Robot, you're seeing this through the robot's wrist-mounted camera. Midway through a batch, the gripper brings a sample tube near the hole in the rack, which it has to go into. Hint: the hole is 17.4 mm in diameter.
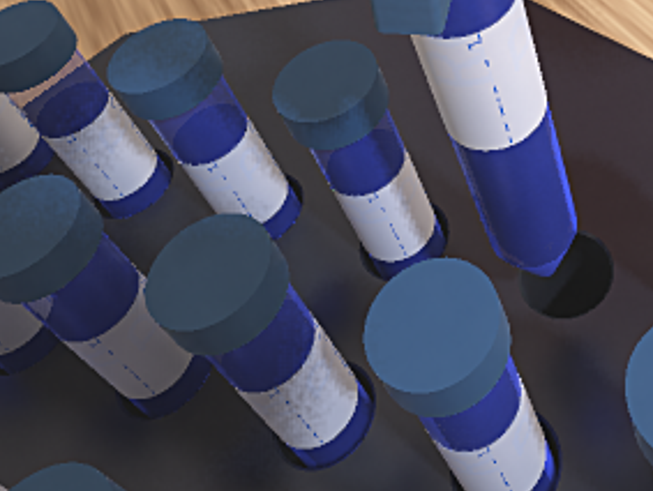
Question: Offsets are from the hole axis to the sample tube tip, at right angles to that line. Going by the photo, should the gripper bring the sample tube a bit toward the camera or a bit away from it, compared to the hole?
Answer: A bit away from the camera, 6.4 mm.

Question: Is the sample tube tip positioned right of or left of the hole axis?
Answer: left

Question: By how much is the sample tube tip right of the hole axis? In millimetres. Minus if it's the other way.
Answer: -3.2

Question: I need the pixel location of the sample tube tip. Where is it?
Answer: (545, 267)

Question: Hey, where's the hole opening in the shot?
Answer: (565, 272)

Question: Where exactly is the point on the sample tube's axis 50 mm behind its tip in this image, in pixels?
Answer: (486, 80)

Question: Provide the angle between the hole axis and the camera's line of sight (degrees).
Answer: 30°

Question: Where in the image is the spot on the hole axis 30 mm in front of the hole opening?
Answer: (539, 181)

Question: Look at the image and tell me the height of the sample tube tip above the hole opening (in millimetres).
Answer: 15.0 mm

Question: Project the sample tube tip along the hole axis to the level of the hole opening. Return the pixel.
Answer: (558, 308)
